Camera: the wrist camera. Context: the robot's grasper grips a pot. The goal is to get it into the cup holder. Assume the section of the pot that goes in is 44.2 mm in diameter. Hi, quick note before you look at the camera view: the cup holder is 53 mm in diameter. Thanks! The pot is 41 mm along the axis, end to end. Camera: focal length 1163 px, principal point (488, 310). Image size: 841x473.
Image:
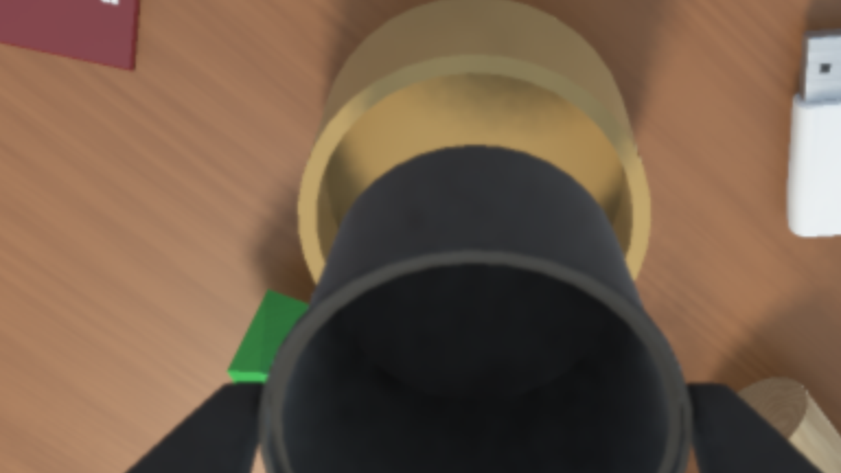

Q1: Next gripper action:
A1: It's lined up and straight, so push it straight in.
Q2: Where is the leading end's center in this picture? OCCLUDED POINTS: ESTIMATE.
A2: (475, 281)
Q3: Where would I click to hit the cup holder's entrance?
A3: (474, 226)
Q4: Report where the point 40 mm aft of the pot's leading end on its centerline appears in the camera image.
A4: (475, 437)
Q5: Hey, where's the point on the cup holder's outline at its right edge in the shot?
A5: (632, 226)
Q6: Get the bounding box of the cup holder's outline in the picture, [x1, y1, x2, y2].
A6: [316, 73, 632, 358]
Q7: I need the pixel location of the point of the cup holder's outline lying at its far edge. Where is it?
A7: (474, 359)
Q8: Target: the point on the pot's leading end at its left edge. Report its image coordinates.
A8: (330, 280)
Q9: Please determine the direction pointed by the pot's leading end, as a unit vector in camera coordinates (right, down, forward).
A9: [-0.01, -0.50, 0.87]
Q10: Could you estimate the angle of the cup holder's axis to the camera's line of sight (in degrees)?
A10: 26.0°
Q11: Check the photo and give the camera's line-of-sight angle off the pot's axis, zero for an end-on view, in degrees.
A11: 28.4°
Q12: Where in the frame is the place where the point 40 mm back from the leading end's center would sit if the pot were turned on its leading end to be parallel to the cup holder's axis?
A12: (475, 439)
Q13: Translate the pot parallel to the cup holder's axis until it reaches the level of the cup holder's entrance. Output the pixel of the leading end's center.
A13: (476, 220)
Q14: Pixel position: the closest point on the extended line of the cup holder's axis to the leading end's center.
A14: (474, 286)
